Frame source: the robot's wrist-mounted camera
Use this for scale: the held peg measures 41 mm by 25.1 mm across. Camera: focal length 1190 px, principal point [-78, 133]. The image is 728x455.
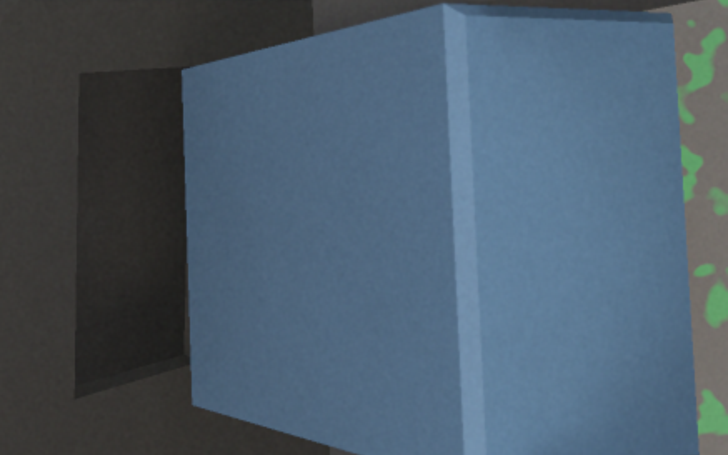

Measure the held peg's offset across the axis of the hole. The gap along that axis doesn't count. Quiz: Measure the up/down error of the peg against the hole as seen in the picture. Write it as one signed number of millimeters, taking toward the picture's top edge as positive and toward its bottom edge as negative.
+2.1 mm

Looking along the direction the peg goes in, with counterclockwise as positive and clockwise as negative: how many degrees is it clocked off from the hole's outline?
-4°

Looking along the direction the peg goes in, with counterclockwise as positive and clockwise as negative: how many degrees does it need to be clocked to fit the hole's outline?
4°

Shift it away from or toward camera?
Toward

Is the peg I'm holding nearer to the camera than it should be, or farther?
It's farther than it should be.

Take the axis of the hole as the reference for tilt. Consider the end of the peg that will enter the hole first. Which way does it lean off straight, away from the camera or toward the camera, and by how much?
Away from the camera, 24°

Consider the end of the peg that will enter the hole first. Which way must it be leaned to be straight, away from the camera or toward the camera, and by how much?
Toward the camera, 24°

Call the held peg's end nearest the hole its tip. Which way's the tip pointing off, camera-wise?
Away from the camera.

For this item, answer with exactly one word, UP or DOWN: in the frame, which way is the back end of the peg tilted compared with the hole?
UP

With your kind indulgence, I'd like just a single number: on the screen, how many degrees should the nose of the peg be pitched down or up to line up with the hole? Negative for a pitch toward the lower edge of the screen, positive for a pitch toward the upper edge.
+5°
